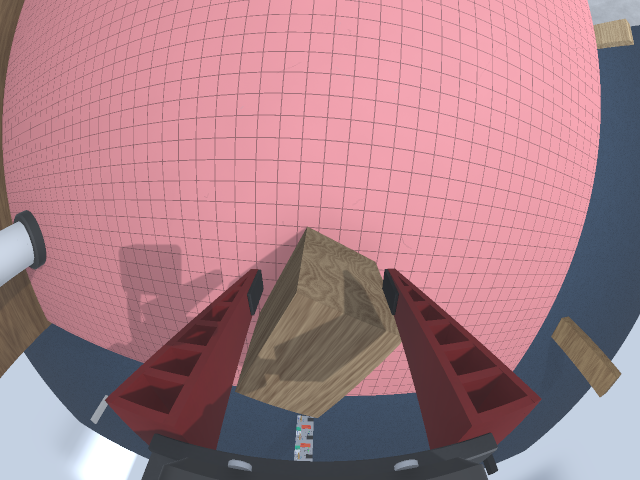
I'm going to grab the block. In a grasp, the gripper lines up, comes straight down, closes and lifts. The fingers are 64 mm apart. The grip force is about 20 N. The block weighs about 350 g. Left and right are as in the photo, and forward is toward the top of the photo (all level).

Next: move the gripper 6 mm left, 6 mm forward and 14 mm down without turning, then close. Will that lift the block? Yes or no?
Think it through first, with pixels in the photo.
Open fingertips: [257, 258] and [369, 258]
Their height above the table: 59 mm
Way in: clear.
The fingers overlap it by 32 mm from their tips.
They meet a corner or a slope.
That's too steep for friction to hold.
Answer: No

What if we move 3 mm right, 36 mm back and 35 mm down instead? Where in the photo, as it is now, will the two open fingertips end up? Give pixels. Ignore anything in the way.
[281, 297] and [371, 296]

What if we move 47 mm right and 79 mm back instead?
[343, 373] and [428, 366]

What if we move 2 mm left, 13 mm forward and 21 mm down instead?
[265, 241] and [375, 240]

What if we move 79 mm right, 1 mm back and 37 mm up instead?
[433, 324] and [534, 308]
